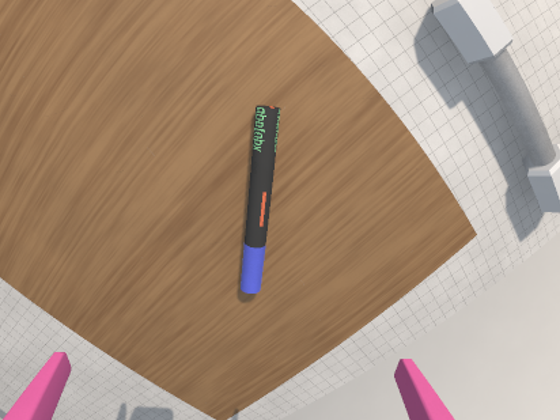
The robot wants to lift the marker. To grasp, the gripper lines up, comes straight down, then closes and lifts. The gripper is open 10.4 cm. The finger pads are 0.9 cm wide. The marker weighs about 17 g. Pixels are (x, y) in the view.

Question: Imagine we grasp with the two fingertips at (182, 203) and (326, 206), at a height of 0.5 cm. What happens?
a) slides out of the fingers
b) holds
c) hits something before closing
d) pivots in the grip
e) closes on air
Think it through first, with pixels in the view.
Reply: Way in: clear.
The fingers overlap it by 1.1 cm from their tips.
Width at the pads: 1.6 cm
Once gripped, the pads press on it head-on.
Weight: about 17 g
Center of mass: (258, 205), 0.0 cm horizontally from the middle of where it's gripped
The pads can hold that.
Answer: b
